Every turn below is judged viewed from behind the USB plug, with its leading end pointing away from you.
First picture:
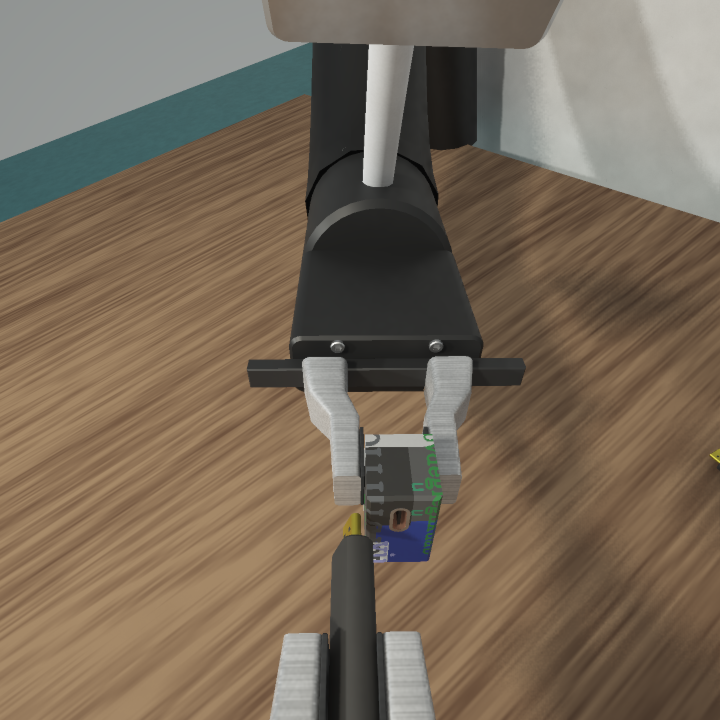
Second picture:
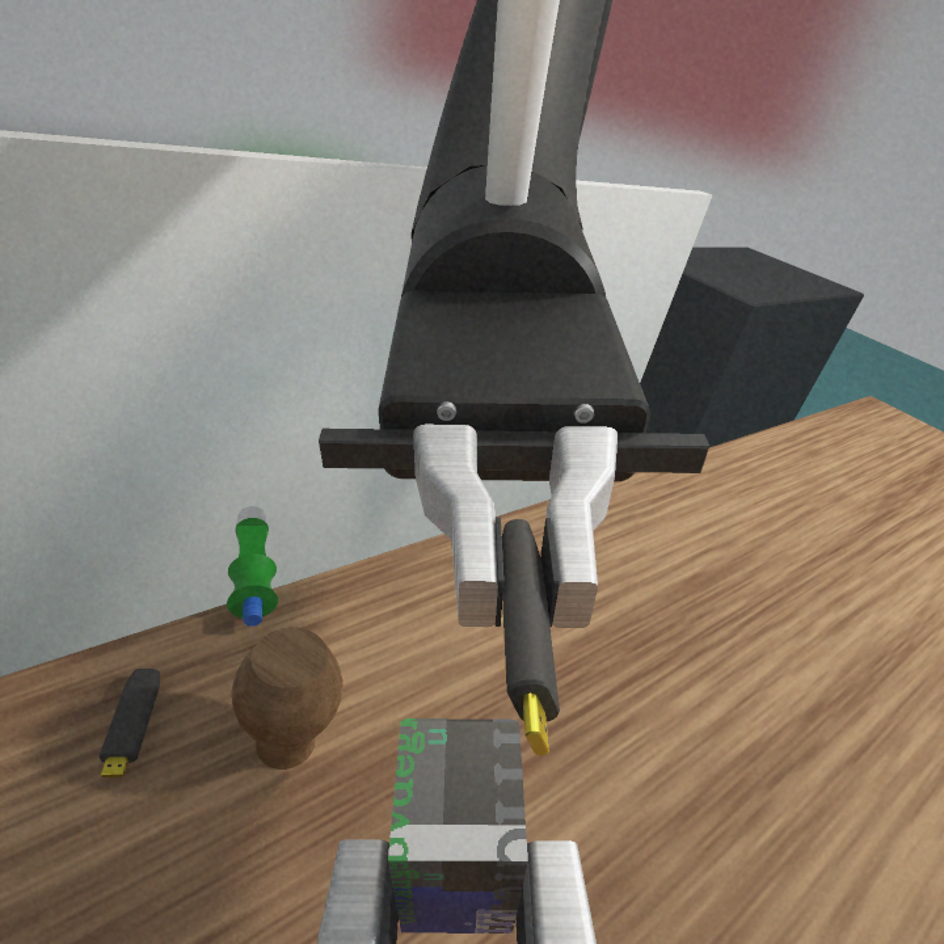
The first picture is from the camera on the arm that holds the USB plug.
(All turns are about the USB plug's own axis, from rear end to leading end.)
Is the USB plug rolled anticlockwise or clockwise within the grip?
Clockwise
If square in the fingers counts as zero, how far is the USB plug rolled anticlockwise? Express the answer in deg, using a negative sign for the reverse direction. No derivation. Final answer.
-19
